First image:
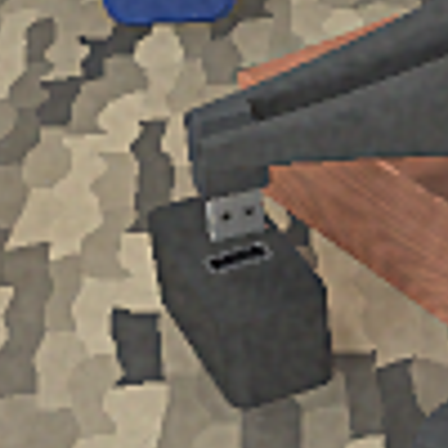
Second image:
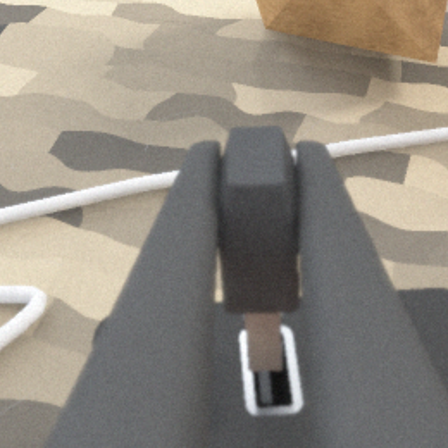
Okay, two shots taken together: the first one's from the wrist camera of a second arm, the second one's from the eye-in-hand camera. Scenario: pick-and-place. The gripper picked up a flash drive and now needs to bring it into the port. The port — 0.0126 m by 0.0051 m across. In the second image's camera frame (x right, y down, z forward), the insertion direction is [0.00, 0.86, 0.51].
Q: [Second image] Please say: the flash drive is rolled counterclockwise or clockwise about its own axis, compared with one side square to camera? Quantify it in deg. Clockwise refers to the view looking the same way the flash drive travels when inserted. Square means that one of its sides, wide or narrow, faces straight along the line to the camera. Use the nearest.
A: 2° clockwise
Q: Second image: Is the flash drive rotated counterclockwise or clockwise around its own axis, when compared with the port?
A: clockwise
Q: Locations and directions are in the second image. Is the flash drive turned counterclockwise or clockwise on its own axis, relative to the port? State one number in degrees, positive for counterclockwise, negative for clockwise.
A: -5
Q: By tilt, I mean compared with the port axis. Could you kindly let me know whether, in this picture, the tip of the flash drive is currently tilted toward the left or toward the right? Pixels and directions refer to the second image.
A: The tip is tilted toward the right.
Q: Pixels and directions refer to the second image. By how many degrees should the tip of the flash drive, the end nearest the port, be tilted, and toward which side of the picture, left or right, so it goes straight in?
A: 2° to the left
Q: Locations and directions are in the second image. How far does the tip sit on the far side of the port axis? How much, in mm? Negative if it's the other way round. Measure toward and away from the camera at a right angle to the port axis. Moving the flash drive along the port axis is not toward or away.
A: -0.6
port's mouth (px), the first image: (237, 257)
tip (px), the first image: (237, 230)
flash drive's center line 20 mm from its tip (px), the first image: (228, 151)
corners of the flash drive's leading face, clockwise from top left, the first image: (208, 232), (260, 219), (266, 229), (214, 242)
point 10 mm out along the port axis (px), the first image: (232, 219)
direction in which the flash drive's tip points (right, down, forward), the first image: [0.08, 0.76, 0.65]
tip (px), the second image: (265, 335)
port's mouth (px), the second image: (270, 368)
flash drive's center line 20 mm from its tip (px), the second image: (259, 221)
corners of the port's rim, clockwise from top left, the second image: (248, 334), (283, 331), (294, 406), (255, 409)
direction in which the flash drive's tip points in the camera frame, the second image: [0.04, 0.86, 0.52]
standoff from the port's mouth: 7.3 mm
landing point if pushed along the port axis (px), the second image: (264, 372)
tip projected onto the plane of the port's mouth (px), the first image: (241, 258)
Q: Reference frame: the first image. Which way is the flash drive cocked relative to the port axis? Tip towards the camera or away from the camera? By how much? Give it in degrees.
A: 2° away
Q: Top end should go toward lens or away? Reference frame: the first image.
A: away
